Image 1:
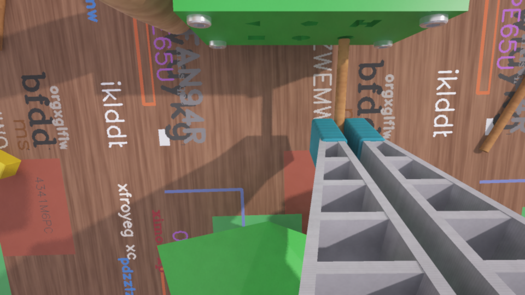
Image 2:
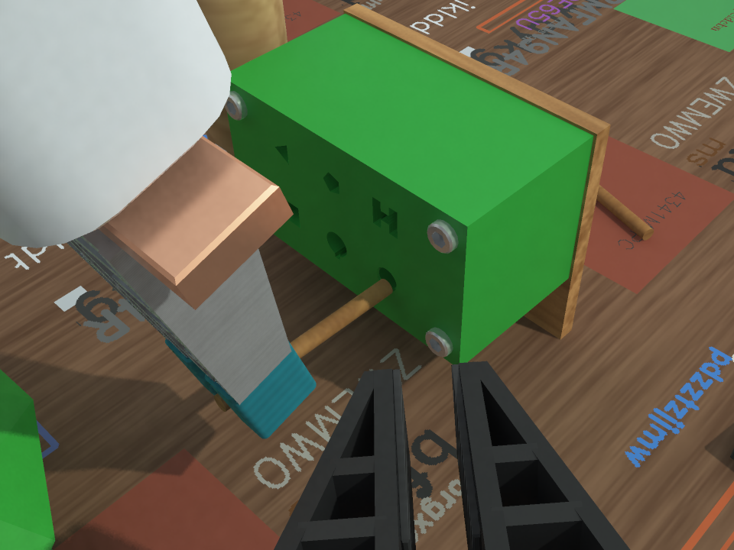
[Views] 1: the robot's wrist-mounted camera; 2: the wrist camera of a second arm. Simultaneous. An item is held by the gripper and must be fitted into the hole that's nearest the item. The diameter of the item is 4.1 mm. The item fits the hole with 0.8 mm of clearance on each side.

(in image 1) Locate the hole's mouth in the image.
(345, 37)
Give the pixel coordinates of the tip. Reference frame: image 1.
(344, 39)
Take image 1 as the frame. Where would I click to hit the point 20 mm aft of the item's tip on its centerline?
(340, 92)
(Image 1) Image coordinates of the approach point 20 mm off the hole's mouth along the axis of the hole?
(343, 92)
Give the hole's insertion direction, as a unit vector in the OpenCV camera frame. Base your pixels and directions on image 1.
[0.00, -0.99, -0.17]
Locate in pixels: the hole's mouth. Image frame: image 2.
(386, 279)
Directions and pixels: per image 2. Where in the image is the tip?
(386, 286)
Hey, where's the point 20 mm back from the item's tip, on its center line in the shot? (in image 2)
(321, 332)
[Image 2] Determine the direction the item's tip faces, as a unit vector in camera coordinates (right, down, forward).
[0.73, -0.50, 0.47]
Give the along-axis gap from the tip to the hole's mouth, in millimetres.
0.2
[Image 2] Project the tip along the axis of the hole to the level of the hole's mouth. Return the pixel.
(386, 285)
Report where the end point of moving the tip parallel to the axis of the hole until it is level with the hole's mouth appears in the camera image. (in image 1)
(344, 39)
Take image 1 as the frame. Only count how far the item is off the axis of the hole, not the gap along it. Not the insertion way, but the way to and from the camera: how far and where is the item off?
2.0 mm too far from the camera
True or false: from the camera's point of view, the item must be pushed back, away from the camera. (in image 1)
False
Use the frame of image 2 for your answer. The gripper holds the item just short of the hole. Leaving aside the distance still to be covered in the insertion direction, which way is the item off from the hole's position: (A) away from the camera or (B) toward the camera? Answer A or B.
A
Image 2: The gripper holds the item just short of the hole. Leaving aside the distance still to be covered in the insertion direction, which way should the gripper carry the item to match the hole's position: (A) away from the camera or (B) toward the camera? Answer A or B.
B
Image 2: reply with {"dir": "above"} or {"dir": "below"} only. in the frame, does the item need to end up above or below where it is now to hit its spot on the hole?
{"dir": "above"}
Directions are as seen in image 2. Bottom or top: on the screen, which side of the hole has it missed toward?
bottom
